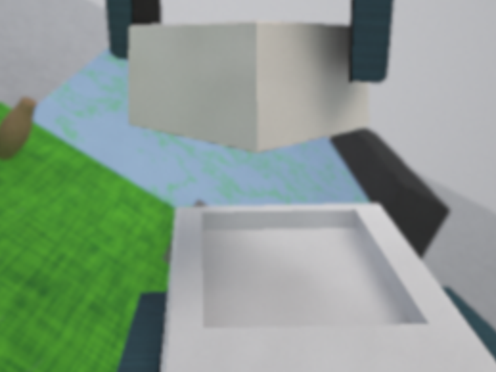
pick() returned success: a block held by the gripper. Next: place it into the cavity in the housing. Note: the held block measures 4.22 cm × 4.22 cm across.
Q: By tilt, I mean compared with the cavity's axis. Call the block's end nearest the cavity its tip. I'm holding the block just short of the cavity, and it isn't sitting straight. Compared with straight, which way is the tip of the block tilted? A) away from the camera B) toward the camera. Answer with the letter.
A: B
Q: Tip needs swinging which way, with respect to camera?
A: Away from the camera.
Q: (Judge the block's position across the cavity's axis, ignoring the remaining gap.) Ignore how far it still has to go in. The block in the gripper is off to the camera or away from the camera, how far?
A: To the camera, 1.9 mm.
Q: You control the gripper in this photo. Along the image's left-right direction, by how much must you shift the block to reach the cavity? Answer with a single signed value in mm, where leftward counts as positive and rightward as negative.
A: -11.6 mm
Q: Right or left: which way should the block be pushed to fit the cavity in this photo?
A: It should be pushed to the right.
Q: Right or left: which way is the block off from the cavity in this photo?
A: It's off to the left.
